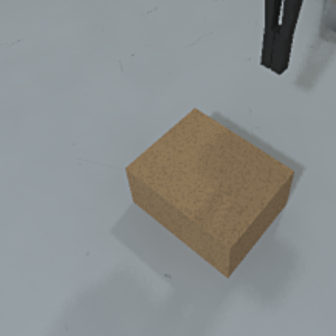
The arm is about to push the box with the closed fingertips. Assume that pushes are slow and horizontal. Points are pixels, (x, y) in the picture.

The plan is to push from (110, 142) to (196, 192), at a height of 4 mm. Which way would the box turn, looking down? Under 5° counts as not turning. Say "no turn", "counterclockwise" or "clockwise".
no turn
